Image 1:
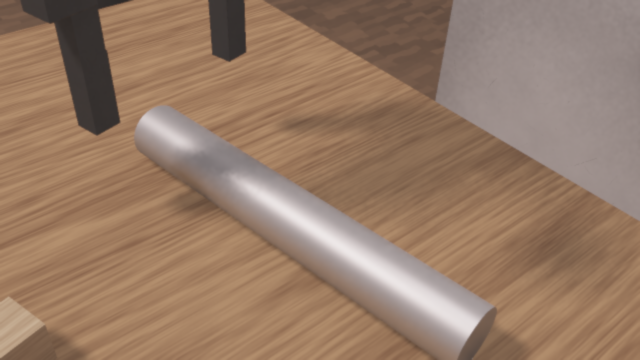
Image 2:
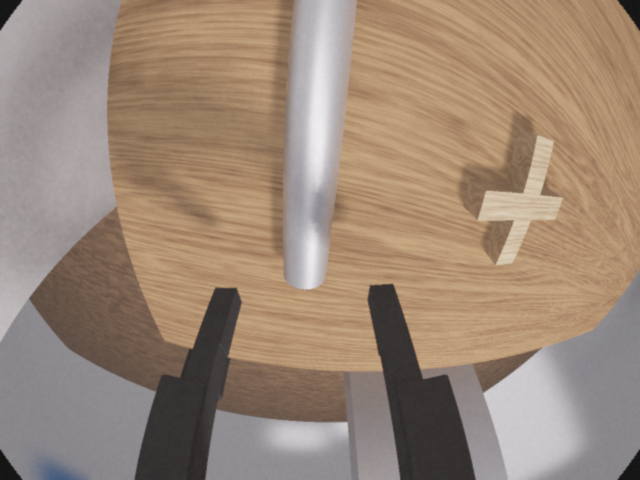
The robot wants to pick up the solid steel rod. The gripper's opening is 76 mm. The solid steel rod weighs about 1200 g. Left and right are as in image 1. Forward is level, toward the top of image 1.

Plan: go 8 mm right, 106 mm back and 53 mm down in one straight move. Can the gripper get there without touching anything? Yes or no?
No
